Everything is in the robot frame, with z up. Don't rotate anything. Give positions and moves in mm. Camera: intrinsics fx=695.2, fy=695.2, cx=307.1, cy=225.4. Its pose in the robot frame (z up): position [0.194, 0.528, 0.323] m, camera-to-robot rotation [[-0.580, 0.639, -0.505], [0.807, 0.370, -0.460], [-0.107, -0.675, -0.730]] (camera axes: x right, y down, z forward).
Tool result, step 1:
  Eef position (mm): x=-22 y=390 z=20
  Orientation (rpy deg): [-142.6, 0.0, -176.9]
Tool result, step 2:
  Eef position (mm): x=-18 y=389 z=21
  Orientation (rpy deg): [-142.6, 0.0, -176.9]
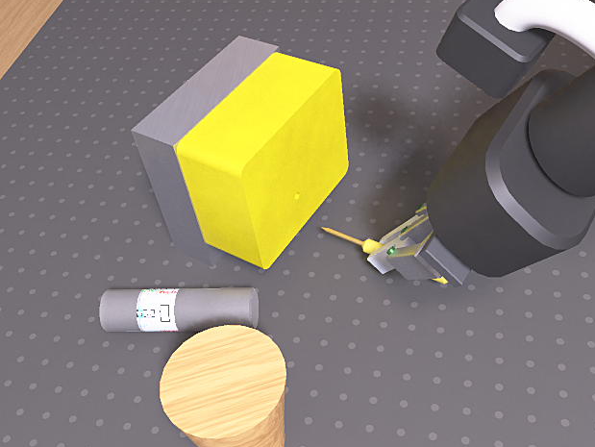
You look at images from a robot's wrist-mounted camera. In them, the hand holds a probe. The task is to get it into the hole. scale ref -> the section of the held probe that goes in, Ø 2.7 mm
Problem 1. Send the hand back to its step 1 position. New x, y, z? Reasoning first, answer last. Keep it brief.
Now at x=-18 y=389 z=21
Move by x=-4 y=1 z=-1
x: -18 - 4 = -22
y: 389 + 1 = 390
z: 21 - 1 = 20
=> x=-22 y=390 z=20

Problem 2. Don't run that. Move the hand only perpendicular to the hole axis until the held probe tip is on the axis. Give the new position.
x=-13 y=389 z=47
